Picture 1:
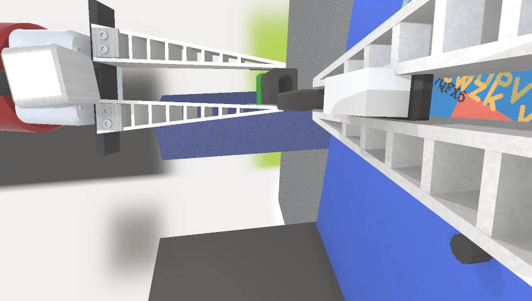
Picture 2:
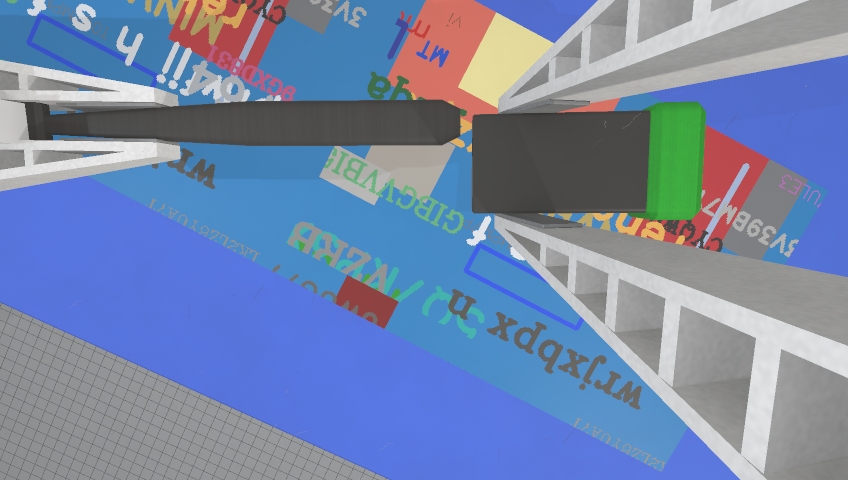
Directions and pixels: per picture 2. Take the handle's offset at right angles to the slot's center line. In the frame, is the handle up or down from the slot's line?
It's up from the line in the frame.
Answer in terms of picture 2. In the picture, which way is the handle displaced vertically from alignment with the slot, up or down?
Up
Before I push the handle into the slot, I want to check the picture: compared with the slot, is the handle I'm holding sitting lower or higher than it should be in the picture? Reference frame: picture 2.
higher
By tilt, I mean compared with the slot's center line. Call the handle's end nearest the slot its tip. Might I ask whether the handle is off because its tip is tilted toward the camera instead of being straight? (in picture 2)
No
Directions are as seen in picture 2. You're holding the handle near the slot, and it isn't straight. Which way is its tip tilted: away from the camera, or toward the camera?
away
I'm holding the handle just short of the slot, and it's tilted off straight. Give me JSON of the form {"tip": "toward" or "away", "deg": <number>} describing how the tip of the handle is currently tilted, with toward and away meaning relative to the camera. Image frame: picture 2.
{"tip": "away", "deg": 2}
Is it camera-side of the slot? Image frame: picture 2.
Yes.
